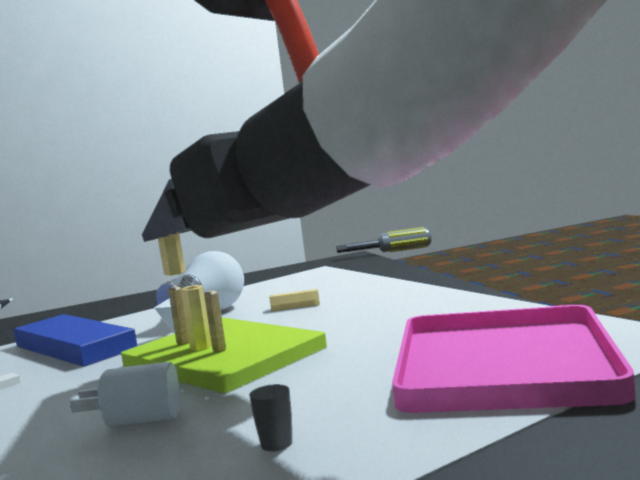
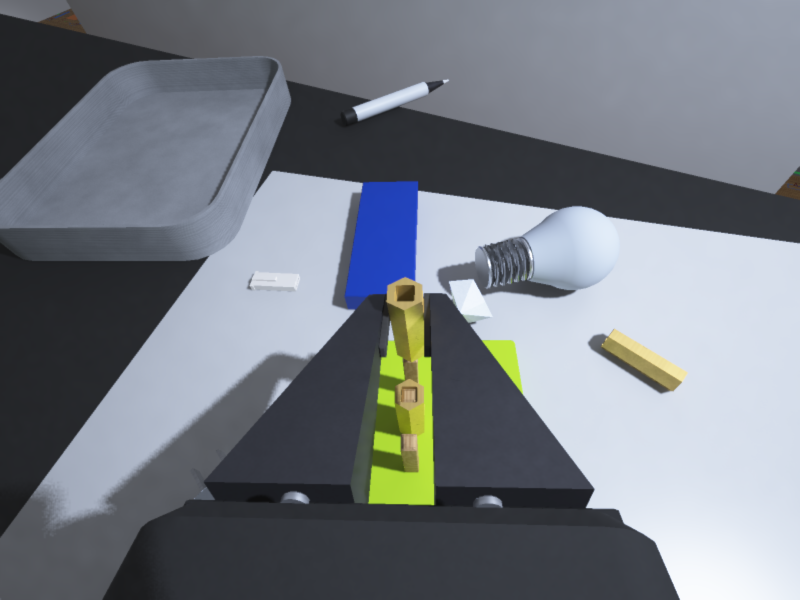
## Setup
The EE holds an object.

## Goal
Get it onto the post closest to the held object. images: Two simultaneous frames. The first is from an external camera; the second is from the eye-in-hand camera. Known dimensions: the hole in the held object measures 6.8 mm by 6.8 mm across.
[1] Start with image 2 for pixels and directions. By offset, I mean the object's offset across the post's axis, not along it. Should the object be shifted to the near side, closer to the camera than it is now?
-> No
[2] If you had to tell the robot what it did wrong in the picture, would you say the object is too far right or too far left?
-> I'd say it's too far right.
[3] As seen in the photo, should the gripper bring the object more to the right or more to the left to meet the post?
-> It should bring it more to the left.
